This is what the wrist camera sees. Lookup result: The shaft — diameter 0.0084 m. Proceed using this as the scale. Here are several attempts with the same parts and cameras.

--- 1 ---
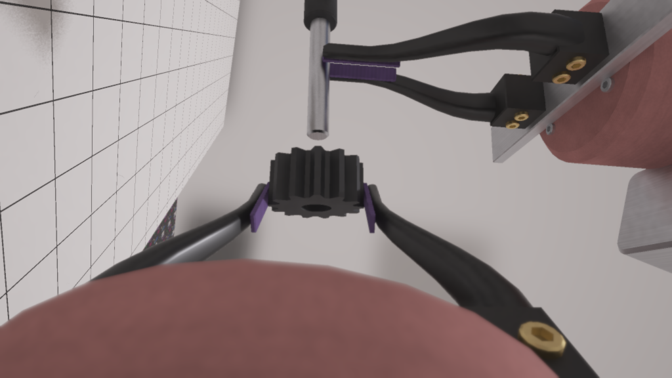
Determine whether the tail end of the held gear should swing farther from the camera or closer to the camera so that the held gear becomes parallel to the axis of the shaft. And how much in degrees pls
0°
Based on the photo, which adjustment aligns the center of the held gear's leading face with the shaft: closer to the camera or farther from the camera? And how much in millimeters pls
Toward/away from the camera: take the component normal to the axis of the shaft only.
0.0 mm
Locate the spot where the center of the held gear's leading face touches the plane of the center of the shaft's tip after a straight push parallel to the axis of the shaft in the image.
(317, 136)
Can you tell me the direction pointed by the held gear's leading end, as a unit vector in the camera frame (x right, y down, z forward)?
[0.01, -0.95, 0.30]

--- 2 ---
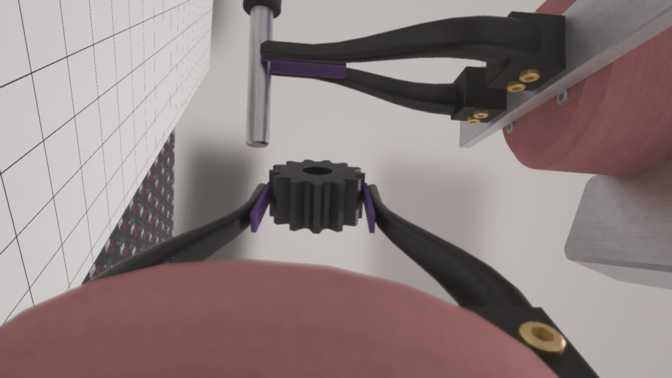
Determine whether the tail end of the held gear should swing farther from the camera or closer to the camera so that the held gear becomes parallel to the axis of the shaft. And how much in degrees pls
Closer, 25°
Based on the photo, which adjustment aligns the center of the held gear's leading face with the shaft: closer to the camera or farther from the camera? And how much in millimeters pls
Farther, 3.4 mm
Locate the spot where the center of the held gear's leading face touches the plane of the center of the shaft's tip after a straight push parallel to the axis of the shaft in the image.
(317, 145)
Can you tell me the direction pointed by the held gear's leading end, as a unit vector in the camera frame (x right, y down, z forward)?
[0.05, -0.95, -0.30]

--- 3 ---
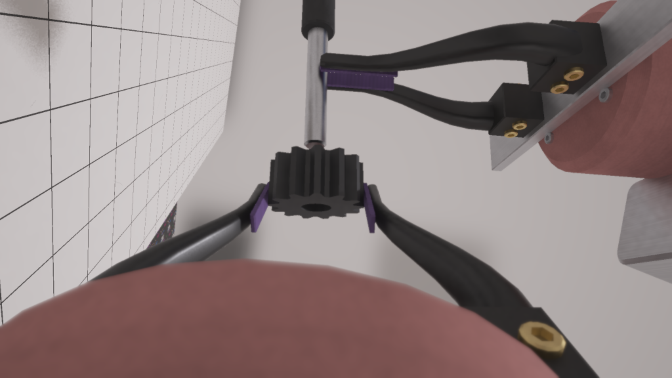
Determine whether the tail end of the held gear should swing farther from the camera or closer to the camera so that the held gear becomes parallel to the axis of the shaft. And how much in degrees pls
Farther, 1°
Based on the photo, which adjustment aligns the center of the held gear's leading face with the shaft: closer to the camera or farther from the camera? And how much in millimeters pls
Farther, 0.3 mm
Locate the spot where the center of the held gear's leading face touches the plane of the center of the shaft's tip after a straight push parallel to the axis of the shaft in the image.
(317, 146)
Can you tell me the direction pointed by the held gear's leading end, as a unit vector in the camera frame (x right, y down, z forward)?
[0.01, -0.95, 0.32]

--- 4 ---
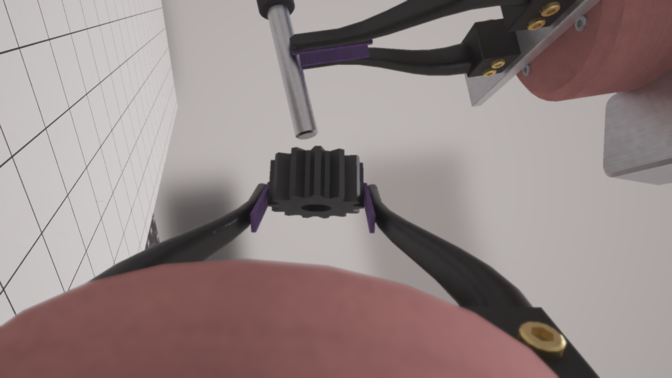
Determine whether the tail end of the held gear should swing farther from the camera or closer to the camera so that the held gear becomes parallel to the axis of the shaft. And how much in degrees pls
Farther, 9°
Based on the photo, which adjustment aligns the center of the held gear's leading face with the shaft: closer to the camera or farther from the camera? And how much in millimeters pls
Closer, 1.8 mm
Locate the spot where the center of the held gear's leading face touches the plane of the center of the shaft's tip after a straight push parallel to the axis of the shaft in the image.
(310, 136)
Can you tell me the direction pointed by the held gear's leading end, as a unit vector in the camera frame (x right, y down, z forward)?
[0.01, -0.95, 0.30]

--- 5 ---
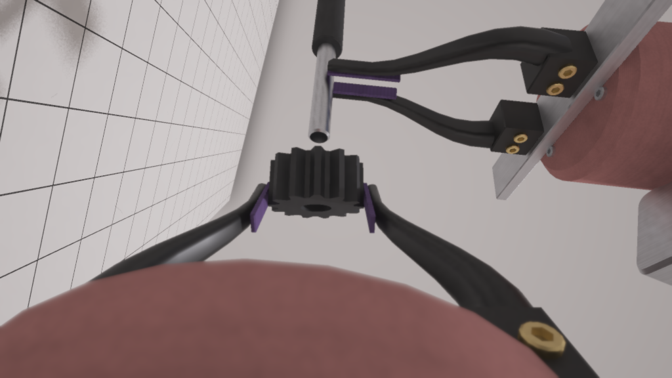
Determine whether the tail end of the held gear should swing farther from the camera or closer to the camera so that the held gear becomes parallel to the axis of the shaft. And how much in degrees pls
Closer, 14°
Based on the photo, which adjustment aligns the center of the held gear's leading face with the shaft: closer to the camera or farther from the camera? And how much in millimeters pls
Closer, 1.4 mm
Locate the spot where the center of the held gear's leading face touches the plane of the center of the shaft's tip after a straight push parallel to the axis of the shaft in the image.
(319, 139)
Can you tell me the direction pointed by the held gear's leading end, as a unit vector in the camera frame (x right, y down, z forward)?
[0.01, -0.95, 0.30]

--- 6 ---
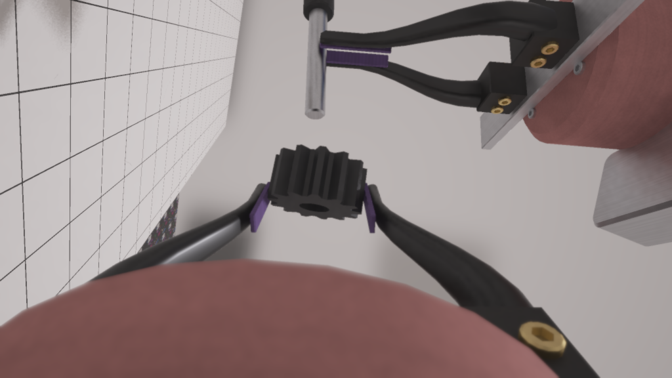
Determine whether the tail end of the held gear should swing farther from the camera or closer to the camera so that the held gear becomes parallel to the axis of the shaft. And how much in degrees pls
Closer, 1°
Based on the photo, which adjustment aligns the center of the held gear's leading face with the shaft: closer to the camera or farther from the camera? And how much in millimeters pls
Farther, 8.1 mm
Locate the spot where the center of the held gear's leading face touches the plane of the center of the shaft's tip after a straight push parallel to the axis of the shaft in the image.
(323, 105)
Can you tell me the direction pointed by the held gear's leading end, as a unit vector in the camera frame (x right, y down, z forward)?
[0.14, -0.94, 0.31]

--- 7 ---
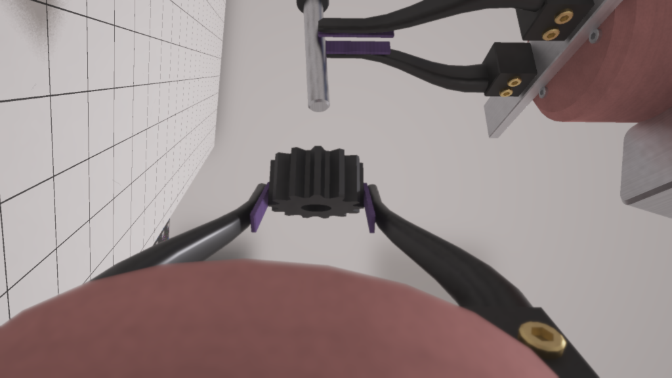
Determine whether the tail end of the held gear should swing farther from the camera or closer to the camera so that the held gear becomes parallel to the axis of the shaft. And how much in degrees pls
Closer, 3°
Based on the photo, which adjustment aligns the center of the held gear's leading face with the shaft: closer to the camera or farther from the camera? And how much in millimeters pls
Closer, 3.3 mm
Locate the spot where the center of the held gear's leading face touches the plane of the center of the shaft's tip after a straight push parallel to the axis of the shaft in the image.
(314, 112)
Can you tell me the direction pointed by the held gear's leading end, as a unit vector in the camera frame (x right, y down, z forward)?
[0.01, -0.95, 0.30]

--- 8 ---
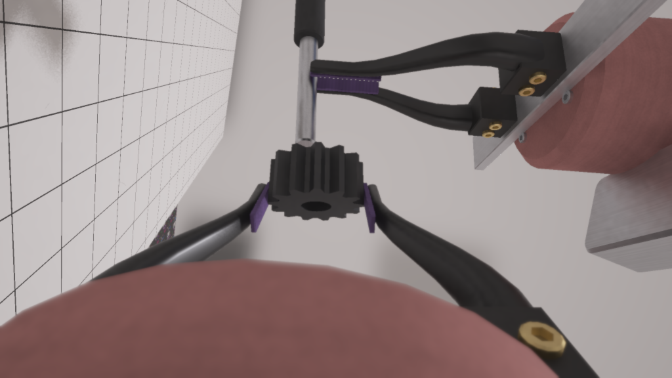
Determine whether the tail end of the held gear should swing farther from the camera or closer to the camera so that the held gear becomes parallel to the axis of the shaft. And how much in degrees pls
Farther, 3°
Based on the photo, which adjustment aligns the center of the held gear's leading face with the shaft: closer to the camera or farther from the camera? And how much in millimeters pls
Farther, 11.3 mm
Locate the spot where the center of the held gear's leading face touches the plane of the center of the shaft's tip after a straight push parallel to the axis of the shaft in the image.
(317, 131)
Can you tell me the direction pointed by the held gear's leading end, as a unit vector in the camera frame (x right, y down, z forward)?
[0.00, -0.92, 0.38]
